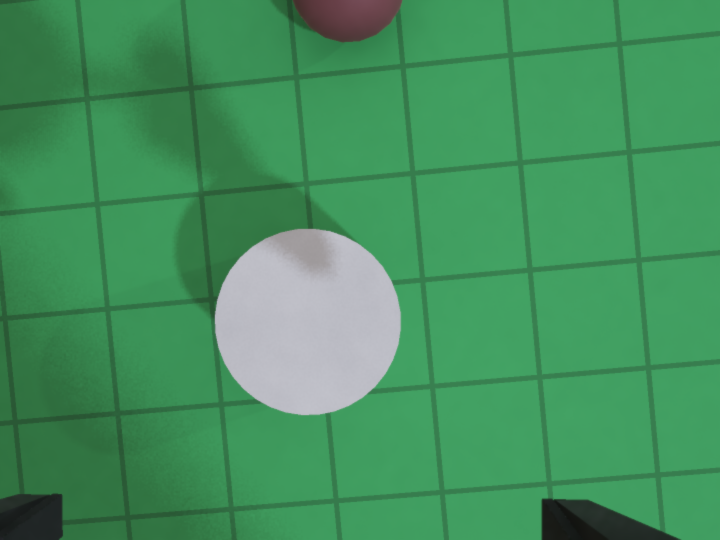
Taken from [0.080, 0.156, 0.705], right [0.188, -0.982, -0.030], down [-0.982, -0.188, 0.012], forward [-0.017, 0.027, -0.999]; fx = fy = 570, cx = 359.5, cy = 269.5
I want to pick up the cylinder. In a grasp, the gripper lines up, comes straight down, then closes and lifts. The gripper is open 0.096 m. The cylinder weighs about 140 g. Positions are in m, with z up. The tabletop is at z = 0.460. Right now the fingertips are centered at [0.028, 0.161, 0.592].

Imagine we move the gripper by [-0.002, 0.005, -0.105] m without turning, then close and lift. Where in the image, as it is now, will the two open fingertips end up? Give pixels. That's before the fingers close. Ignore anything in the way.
[199, 398] and [448, 399]

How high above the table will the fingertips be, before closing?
0.027 m

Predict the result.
A finger catches its edge, and pushes it aside.

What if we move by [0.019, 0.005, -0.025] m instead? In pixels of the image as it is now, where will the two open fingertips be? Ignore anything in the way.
[113, 392] and [507, 394]

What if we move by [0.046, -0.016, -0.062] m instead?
[251, 292] and [564, 292]

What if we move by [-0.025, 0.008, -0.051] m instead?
[115, 515] and [444, 518]
